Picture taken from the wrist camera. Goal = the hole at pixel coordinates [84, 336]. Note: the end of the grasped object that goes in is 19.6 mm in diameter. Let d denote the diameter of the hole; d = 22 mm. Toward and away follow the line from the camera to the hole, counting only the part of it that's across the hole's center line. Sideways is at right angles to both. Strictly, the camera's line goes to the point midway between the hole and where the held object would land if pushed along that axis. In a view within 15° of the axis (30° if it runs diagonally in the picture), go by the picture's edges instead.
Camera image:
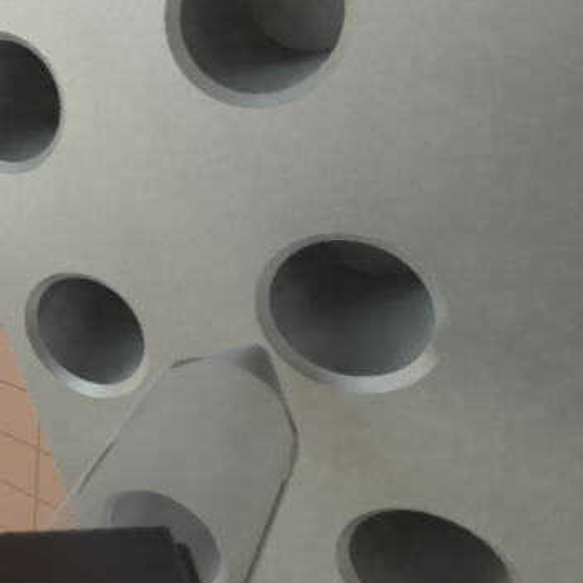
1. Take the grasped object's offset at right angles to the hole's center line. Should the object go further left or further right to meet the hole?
left
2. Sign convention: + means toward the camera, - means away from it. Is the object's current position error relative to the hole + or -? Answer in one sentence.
The error is +.
